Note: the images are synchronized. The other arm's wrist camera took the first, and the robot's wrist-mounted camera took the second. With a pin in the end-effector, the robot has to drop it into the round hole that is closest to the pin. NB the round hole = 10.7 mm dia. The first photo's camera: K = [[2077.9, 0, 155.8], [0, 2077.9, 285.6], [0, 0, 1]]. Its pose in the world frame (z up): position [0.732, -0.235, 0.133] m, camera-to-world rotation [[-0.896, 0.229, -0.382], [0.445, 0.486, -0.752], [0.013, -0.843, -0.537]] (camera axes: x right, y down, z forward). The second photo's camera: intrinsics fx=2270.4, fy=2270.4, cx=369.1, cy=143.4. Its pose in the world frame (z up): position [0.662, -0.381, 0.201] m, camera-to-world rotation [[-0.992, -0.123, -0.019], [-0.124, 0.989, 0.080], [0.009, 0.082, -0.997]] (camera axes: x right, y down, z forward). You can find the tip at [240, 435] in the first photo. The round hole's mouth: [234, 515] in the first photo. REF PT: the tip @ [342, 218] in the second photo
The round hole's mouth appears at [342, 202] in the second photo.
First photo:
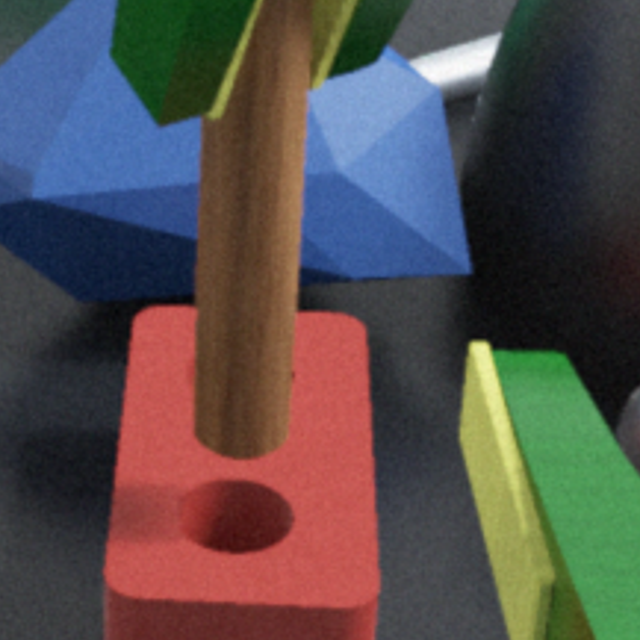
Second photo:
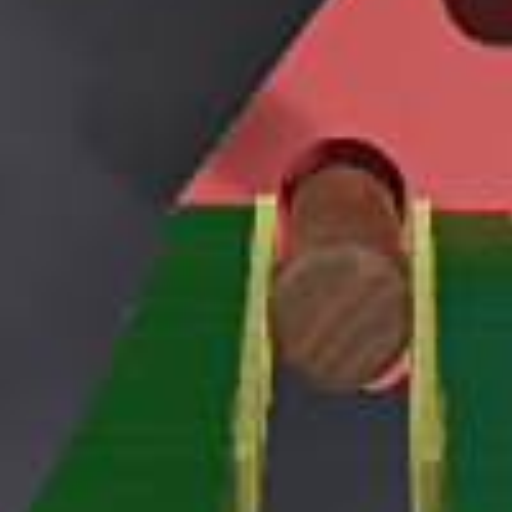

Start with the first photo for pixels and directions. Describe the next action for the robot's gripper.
It's lined up and straight, so push it straight in.
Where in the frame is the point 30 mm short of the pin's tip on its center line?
[253, 128]
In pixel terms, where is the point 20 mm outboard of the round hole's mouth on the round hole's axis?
[242, 327]
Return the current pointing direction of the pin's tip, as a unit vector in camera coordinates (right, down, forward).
[-0.01, 0.84, 0.54]
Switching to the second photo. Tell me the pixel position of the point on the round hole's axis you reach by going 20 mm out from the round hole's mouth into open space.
[342, 231]
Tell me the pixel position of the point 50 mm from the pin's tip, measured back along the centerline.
[340, 319]
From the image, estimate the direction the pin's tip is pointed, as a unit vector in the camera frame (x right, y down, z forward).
[-0.01, -0.08, 1.00]
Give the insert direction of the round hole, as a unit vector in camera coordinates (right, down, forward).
[-0.01, -0.08, 1.00]
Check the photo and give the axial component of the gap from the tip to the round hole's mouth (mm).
9.0 mm
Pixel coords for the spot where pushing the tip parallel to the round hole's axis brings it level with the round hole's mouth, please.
[343, 206]
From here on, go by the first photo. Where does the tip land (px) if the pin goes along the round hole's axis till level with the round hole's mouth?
[237, 517]
